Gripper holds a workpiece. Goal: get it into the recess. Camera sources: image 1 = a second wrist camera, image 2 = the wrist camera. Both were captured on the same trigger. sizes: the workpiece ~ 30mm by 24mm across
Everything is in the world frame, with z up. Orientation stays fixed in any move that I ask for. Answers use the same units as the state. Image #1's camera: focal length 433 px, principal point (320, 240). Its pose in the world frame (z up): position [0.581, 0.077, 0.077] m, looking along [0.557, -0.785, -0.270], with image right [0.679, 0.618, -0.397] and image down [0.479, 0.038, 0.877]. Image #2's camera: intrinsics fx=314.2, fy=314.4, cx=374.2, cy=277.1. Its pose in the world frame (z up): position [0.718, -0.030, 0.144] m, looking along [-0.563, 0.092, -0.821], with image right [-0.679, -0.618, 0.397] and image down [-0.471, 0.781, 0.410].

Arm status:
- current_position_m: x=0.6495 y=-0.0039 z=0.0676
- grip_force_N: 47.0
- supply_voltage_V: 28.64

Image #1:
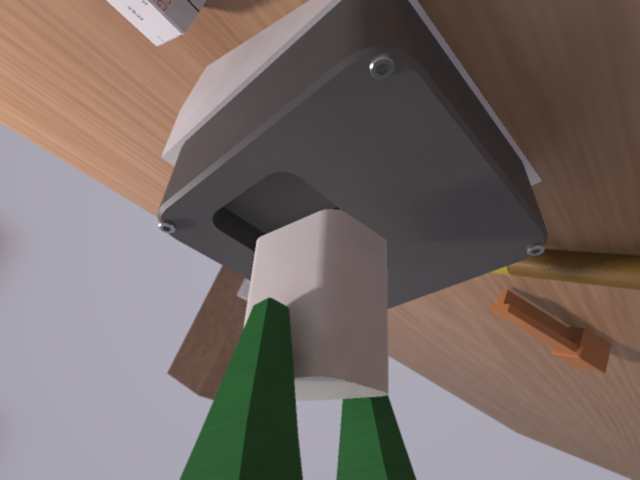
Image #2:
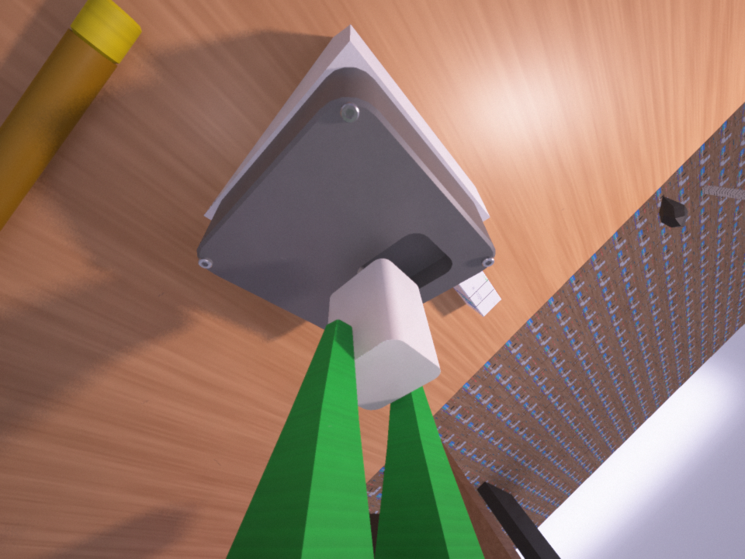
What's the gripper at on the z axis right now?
0.0676
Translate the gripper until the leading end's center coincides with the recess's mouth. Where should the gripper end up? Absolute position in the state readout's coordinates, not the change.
x=0.6431 y=-0.0188 z=0.0645
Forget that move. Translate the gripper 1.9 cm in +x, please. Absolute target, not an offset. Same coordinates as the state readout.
x=0.6685 y=-0.0039 z=0.0676
